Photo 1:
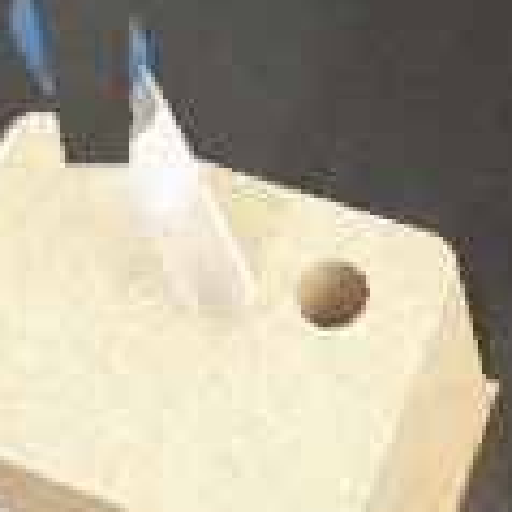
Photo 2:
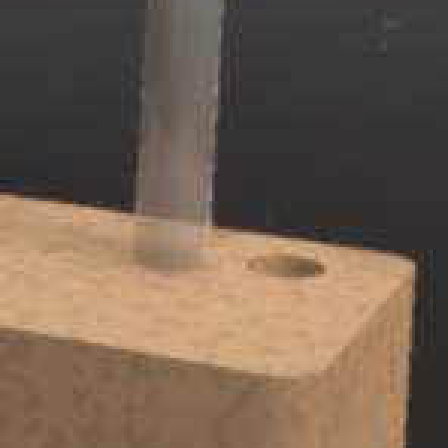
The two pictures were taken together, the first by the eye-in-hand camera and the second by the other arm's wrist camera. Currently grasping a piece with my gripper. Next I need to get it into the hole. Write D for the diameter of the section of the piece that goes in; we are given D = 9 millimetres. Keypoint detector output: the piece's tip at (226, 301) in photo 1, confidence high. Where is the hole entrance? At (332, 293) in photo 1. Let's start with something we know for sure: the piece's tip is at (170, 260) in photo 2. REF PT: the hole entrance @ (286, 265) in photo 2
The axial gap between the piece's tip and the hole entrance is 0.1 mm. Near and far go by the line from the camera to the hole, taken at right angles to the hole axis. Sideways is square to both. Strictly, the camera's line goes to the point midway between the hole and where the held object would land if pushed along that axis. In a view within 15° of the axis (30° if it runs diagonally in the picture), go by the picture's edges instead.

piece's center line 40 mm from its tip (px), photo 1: (157, 175)
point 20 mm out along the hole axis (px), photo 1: (307, 234)
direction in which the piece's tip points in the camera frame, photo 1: [0.23, 0.46, 0.86]
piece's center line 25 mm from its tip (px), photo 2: (182, 57)
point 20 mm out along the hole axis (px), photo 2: (295, 104)
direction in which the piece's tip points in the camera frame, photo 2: [-0.06, 1.00, 0.04]
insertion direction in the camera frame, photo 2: [-0.06, 1.00, 0.04]
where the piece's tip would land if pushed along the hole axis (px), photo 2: (170, 262)
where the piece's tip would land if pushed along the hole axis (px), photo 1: (227, 302)
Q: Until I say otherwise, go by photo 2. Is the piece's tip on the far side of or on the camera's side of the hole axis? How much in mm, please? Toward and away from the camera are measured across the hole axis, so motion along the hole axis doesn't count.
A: camera's side, 1.2 mm
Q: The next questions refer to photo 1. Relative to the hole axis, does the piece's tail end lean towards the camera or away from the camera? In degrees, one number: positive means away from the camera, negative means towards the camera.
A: 0
